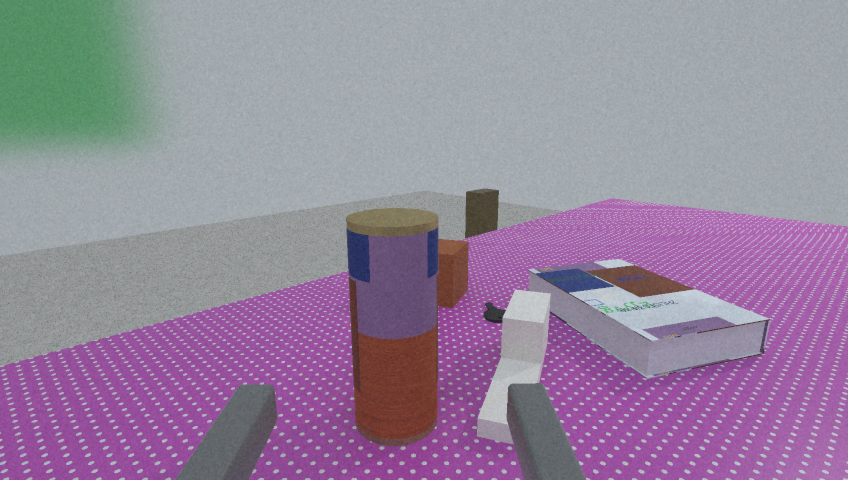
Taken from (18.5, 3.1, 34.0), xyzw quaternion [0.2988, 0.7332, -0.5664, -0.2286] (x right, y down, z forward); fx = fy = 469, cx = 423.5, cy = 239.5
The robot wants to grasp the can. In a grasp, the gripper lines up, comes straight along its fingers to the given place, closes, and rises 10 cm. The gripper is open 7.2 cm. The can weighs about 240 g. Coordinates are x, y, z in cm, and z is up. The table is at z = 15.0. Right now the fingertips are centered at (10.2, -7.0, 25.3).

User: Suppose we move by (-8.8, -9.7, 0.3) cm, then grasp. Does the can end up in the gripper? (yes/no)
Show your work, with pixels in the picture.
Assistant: Open fingertips: (336, 265) and (460, 264)
Their height above the table: 10.6 cm
Way in: clear.
The fingers overlap it by 2.1 cm from their tips.
Width at the pads: 5.0 cm
Once gripped, the pads press on it about 15° from head-on.
Weight: about 240 g
Center of mass: (394, 323)
The pads can hold that.
Answer: yes
